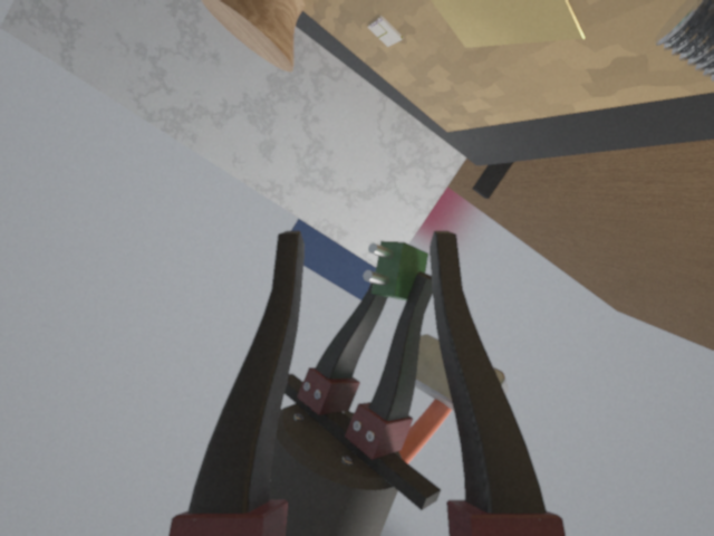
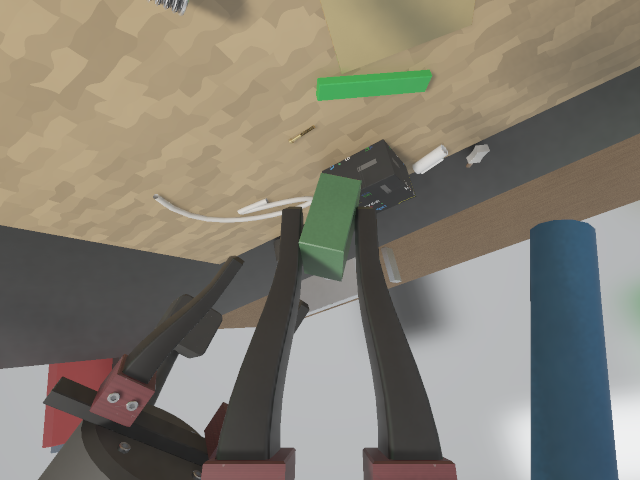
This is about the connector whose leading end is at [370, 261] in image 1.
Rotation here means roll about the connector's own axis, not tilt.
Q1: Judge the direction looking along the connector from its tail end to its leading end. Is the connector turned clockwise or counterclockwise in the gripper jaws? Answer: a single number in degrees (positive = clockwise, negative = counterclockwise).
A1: 13.9
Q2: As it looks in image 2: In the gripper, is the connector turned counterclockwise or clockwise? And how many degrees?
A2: Clockwise, 13.9°
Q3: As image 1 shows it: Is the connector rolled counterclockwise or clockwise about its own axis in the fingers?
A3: Counterclockwise
